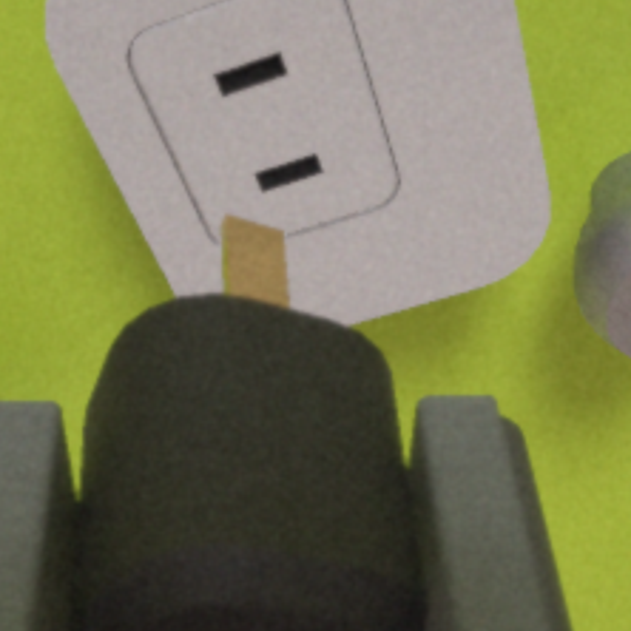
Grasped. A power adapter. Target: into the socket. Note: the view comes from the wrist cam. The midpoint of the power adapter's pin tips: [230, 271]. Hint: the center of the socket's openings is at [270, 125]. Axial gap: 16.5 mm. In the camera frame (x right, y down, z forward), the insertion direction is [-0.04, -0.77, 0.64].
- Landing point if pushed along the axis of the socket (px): [228, 181]
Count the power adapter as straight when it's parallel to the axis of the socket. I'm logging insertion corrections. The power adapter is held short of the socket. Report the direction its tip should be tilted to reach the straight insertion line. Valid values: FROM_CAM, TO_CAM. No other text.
FROM_CAM
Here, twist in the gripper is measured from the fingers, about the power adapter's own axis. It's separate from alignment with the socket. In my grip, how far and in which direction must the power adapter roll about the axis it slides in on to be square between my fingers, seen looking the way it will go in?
21° counterclockwise
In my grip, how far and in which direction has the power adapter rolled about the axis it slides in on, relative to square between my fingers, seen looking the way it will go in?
21° clockwise
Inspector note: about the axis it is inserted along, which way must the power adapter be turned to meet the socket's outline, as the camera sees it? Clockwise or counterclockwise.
counterclockwise
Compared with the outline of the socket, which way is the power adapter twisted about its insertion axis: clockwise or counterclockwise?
It's twisted clockwise.
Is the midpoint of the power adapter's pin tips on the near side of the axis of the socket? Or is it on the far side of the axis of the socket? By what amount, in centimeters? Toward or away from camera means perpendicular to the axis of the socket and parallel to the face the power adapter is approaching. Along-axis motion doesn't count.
Far side, 0.68 cm
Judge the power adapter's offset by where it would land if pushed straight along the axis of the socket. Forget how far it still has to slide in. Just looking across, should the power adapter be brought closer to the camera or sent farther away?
closer
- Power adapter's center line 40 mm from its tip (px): [243, 585]
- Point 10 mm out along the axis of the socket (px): [273, 177]
